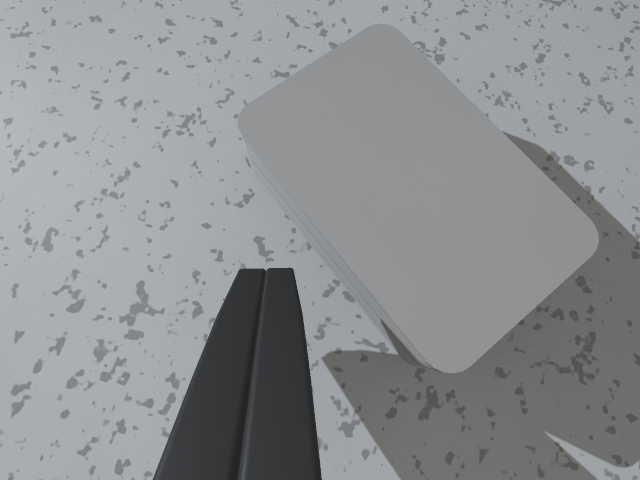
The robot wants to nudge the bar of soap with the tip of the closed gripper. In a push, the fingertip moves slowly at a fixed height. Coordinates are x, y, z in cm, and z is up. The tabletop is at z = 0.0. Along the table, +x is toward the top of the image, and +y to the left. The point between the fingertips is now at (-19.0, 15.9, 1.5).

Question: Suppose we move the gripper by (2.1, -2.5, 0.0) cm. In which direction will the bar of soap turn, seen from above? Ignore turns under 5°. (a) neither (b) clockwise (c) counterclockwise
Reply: a
